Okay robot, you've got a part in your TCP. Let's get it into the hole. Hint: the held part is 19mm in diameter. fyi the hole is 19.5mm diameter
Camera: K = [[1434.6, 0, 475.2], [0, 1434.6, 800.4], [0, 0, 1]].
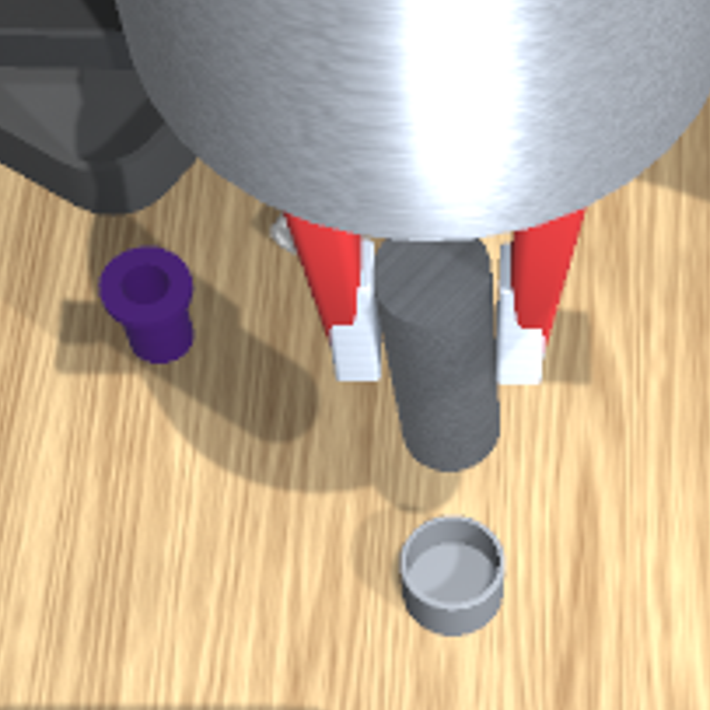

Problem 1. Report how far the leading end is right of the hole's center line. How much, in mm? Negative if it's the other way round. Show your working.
Leading end at (451, 426), hole at (452, 560)
Gap along the axis ≈ 29.1 mm
Pushed straight in, it lands at (451, 505)
Its miss has a component of 1.3 px left
Scale that way ≈ 4.8 px/mm
Offset = 1.3 / 4.8 = 0.3 mm
Answer: -0.3

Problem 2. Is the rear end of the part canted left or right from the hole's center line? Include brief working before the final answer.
Leading end at (451, 426)
50 mm back along its center line: (431, 273)
If it were straight, that would be at (450, 246)
The difference has a component of 18.7 px left
At about 6.36 px/mm, that's 18.7 / 6.36 = 2.9 mm
Its rear end leans asin(2.9 / 50) = 3° that way, so its leading end points right
Answer: left

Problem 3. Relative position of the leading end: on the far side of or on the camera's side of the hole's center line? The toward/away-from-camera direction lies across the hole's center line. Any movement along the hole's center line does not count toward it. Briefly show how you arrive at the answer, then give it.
Leading end at (451, 426), hole at (452, 560)
Gap along the axis ≈ 29.1 mm
Pushed straight in, it lands at (451, 505)
Its miss has a component of 55.8 px away from the camera
Scale that way ≈ 4.26 px/mm
Offset = 55.8 / 4.26 = 13.1 mm
Answer: far side

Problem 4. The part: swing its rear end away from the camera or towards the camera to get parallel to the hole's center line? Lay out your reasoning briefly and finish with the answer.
Leading end at (451, 426)
50 mm back along its center line: (431, 273)
If it were straight, that would be at (450, 246)
The difference has a component of 25.5 px towards the camera
At about 5.25 px/mm, that's 25.5 / 5.25 = 4.9 mm
Its rear end leans asin(4.9 / 50) = 6° that way, so its leading end points away from the camera
Answer: away

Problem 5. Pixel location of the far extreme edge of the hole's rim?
(452, 519)

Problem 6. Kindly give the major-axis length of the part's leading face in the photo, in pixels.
99 px

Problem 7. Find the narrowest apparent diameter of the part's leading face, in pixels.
90 px

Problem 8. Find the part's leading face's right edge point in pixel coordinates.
(500, 425)

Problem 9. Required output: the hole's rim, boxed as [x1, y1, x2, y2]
[406, 519, 499, 603]

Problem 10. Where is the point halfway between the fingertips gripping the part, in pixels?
(438, 360)

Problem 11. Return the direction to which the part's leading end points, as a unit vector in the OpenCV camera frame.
[0.04, 0.23, 0.97]

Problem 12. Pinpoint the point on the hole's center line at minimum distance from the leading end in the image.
(452, 486)
